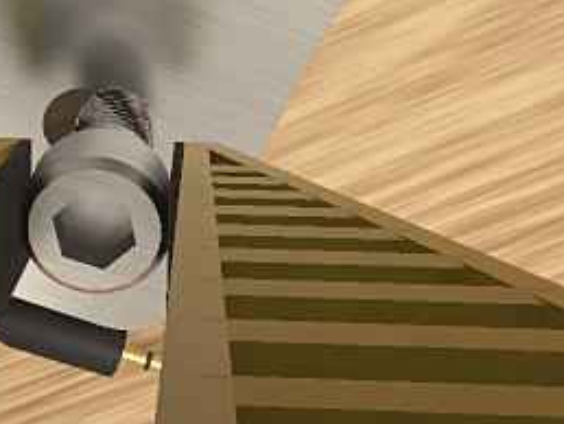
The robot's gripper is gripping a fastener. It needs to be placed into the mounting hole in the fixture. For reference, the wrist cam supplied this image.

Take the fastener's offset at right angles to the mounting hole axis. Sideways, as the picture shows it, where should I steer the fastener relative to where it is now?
Further left
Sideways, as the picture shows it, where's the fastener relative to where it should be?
Too far right
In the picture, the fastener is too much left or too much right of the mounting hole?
Too much right
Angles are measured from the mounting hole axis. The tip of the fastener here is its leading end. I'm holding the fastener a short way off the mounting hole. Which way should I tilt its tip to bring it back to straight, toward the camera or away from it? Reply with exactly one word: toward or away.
toward
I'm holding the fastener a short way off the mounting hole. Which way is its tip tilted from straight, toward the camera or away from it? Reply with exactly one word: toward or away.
away
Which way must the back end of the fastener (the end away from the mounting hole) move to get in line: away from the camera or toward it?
Away from the camera
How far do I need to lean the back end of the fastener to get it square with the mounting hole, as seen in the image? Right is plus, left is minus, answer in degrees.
4°
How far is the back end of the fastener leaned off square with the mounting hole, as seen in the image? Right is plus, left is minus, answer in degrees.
-4°
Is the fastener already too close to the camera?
Yes
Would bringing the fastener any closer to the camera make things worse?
Yes
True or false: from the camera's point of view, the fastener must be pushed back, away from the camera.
True
